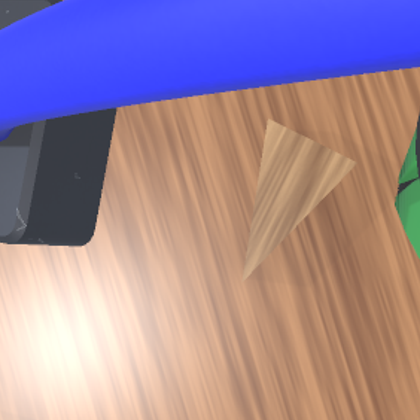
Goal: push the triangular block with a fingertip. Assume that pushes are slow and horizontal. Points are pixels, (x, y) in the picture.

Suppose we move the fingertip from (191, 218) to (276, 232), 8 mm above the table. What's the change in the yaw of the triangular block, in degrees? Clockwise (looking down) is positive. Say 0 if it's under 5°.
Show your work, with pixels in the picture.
In the picture, it goes mostly right.
The center of mass is at (288, 189).
The push's line passes below the center of mass.
Pushing right, below the center of mass, turns it counterclockwise.
Answer: -29
